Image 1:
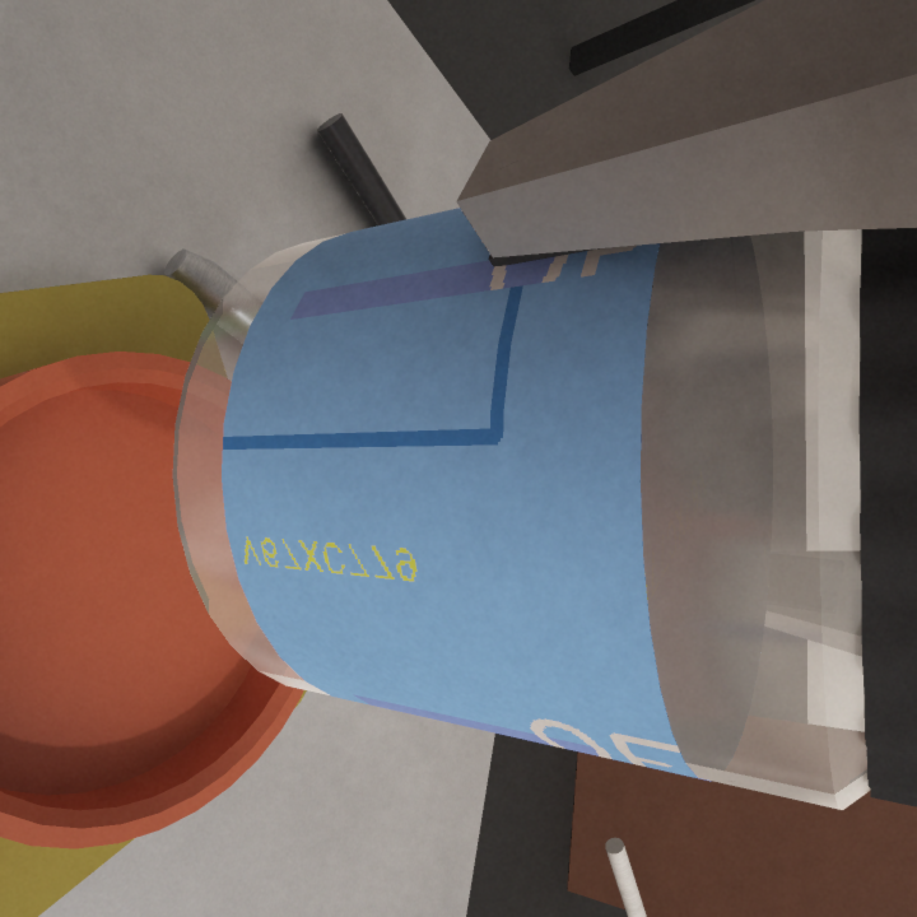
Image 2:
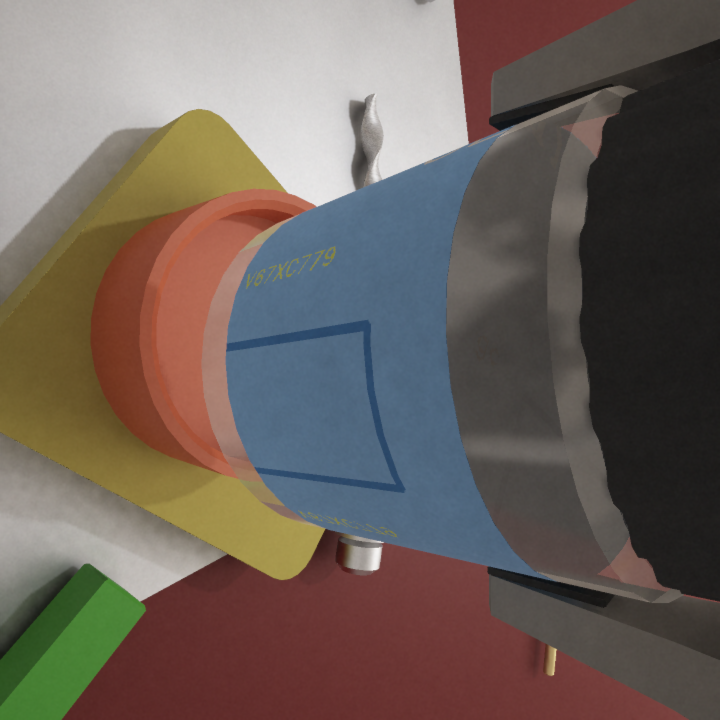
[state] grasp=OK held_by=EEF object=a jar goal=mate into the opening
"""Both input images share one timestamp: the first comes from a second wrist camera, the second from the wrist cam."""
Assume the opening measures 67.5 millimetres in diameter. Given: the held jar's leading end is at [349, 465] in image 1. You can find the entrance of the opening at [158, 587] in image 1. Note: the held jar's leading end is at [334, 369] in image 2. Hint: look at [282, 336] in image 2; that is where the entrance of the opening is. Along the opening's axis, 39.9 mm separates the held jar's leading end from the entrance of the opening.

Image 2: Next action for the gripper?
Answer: Swing the jar's tail end 6° down in the image, pivoting on its leading end. Move the jar 6.9 mm up in the image and 16.8 mm away from the camera. Then slide it straight in.
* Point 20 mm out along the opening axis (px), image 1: [235, 593]
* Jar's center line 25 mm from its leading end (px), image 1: [513, 465]
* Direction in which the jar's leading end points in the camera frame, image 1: [-0.85, 0.01, 0.52]
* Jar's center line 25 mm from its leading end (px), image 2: [436, 360]
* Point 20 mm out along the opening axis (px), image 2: [331, 336]
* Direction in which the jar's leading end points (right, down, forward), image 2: [-0.70, 0.07, 0.71]
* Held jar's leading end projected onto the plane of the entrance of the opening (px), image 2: [225, 362]
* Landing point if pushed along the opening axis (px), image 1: [180, 478]
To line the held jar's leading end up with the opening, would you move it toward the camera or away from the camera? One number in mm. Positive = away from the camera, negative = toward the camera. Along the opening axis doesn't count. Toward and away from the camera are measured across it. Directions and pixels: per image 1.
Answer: -3.1
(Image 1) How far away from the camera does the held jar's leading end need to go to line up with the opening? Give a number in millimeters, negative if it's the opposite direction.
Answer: -3.1
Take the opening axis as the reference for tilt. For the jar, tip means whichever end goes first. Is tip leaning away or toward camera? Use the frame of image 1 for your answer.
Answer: toward
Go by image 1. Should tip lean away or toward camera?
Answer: away
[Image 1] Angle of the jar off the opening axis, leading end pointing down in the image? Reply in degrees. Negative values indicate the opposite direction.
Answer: -3
